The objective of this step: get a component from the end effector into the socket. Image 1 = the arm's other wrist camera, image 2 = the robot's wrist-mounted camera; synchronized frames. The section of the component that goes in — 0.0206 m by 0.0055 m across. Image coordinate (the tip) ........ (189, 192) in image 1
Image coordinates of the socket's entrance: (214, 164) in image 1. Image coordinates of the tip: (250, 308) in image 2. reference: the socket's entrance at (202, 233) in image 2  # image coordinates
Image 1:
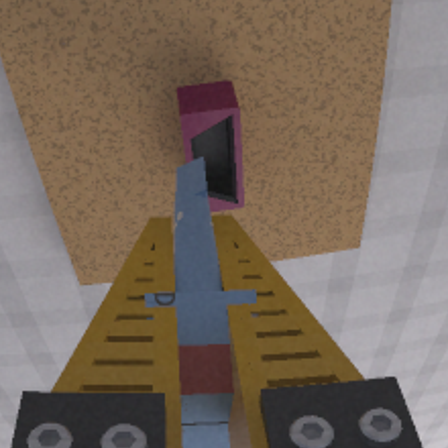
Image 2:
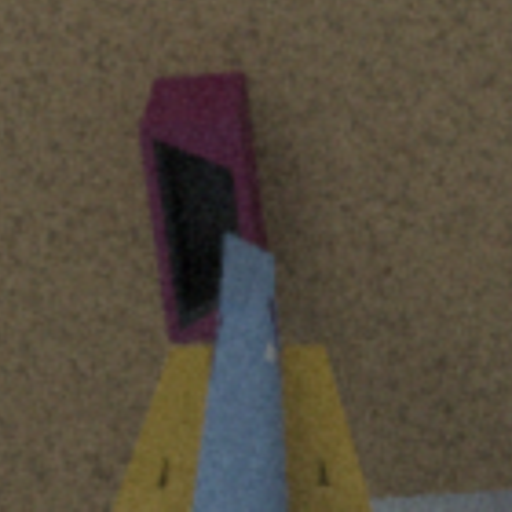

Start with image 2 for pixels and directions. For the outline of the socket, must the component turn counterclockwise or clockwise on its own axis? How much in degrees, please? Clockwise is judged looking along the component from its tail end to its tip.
counterclockwise, 6°
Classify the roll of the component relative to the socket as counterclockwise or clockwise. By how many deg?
clockwise, 6°
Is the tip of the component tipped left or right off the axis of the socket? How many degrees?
left, 3°
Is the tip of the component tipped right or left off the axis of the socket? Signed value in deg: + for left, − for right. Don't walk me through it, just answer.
3
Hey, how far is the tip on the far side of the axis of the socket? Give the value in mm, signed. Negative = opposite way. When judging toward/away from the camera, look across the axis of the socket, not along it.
0.8
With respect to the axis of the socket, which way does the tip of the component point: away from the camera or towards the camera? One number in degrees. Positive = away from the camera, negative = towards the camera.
0
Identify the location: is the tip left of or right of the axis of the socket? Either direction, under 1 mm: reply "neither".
right
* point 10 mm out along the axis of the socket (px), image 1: (220, 196)
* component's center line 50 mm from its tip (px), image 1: (202, 413)
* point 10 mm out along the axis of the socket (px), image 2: (192, 295)
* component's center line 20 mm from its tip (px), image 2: (244, 473)
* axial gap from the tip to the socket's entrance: 9.8 mm
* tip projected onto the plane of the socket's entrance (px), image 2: (256, 246)
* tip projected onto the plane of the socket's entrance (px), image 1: (184, 161)
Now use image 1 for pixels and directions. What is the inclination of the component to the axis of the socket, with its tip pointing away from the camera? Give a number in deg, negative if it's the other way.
1
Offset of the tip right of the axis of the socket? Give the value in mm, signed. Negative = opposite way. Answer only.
-6.4
